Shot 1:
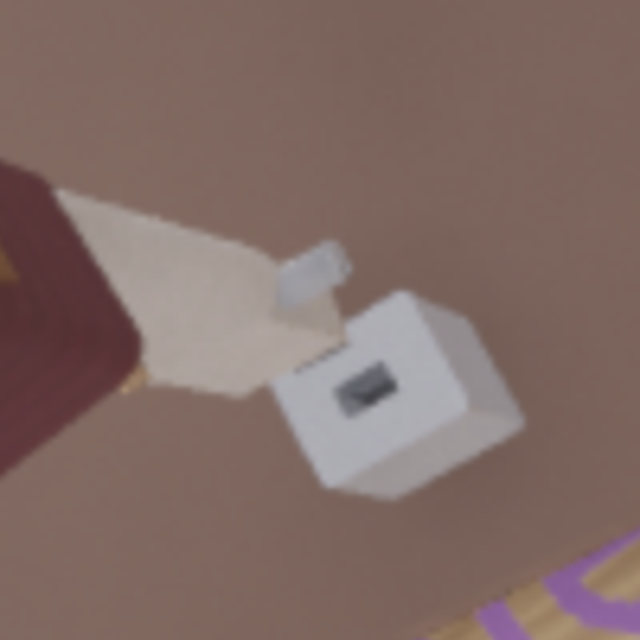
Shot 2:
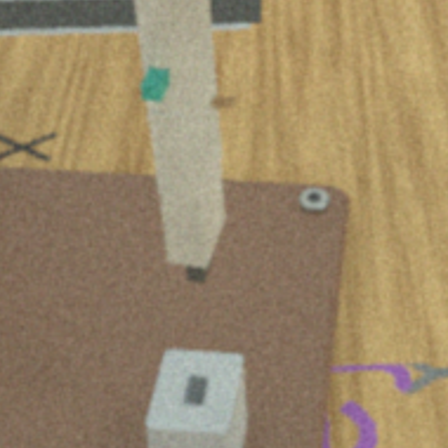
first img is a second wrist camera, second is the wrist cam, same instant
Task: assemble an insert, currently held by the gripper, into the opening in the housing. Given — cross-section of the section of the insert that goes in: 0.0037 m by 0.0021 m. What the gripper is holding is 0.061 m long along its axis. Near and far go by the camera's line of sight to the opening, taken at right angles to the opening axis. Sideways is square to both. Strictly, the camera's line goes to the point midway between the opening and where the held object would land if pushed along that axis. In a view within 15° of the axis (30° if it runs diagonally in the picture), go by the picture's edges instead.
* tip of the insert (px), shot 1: [317, 345]
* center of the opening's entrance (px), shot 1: [365, 390]
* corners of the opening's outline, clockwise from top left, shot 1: [330, 390], [382, 358], [400, 390], [347, 421]
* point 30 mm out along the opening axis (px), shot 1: [171, 331]
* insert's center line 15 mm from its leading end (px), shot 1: [202, 318]
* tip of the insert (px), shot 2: [200, 270]
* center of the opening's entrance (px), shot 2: [195, 390]
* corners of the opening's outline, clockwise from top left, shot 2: [188, 374], [209, 376], [203, 405], [181, 403]
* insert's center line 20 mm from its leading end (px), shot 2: [187, 141]
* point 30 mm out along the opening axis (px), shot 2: [178, 201]
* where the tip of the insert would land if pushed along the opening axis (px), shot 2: [208, 368]
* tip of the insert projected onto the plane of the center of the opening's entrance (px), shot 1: [412, 377]

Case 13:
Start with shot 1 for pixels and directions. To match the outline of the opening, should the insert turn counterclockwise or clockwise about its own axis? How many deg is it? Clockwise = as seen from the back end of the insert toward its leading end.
5° counterclockwise

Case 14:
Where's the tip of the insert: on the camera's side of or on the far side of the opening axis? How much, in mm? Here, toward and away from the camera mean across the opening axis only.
2.9 mm to the camera's side

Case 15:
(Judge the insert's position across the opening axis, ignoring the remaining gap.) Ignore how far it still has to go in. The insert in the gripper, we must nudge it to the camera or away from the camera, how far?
Away from the camera, 2.9 mm.

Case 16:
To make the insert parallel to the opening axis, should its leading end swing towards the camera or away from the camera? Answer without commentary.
away

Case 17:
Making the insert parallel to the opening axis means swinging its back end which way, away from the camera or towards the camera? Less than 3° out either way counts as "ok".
ok
